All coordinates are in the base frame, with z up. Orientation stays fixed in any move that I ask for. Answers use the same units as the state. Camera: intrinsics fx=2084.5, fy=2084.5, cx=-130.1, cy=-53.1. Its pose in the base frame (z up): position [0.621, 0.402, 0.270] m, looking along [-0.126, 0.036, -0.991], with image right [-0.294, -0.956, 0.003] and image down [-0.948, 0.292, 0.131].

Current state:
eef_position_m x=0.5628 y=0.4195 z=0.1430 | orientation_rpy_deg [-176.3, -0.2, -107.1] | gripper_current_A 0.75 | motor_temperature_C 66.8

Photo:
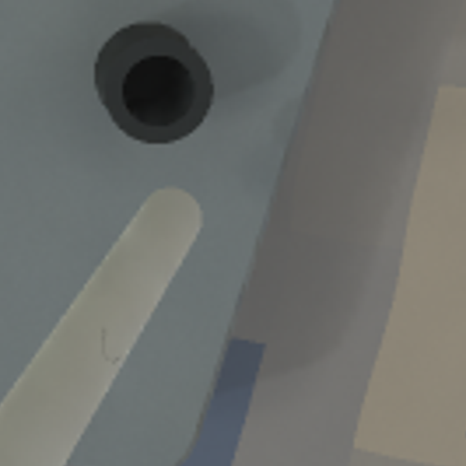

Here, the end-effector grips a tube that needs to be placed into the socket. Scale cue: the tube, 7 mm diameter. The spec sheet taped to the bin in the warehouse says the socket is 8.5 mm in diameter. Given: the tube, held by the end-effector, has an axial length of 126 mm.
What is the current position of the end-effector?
x=0.5628 y=0.4195 z=0.1430

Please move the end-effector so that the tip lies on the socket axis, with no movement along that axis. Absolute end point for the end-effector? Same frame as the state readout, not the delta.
x=0.5761 y=0.4164 z=0.1430
